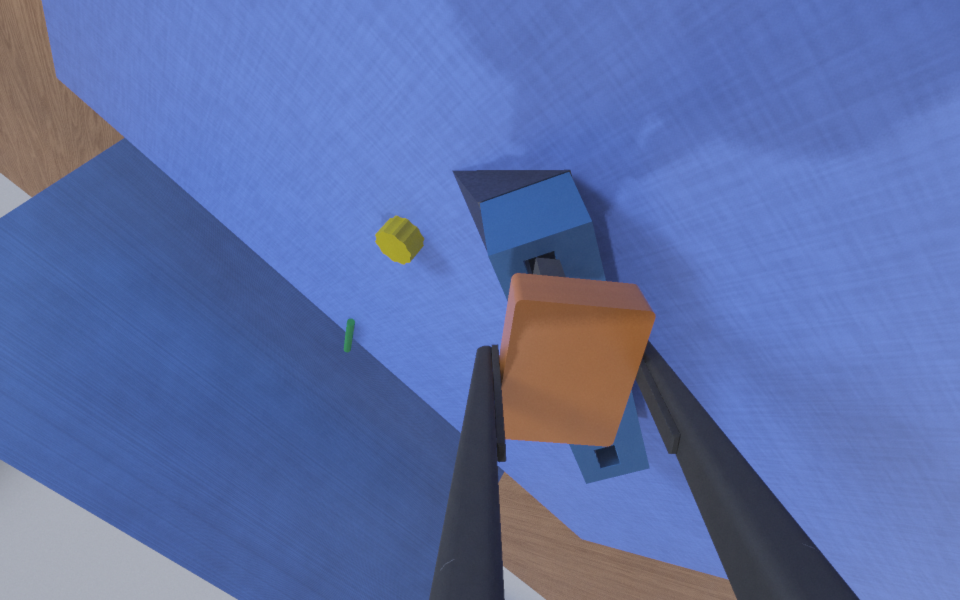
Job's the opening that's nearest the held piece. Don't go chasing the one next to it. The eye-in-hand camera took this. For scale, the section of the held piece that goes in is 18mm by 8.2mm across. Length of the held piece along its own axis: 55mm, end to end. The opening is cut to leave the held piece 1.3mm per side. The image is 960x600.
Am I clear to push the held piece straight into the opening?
Not yet. Tilt the held piece's rear end 12 degrees away from the viewer, pivoting on its tip. Twist it 26 degrees anticlockwise, as seen from its rear end. Move the held piece 0.001 m to the right and 0.002 m away from the viewer. Then slide it straight in.
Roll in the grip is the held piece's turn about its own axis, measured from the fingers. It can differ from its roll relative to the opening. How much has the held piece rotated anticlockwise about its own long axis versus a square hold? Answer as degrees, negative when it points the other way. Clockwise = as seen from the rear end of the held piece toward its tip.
-9
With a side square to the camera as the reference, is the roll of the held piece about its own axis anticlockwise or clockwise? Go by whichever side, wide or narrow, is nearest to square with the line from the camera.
clockwise
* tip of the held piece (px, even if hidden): (543,280)
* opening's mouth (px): (546,277)
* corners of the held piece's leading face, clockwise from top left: (536,257), (558,259), (549,302), (528,300)
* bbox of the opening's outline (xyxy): [524, 251, 566, 301]
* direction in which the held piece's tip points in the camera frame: [-0.01, -0.50, 0.87]
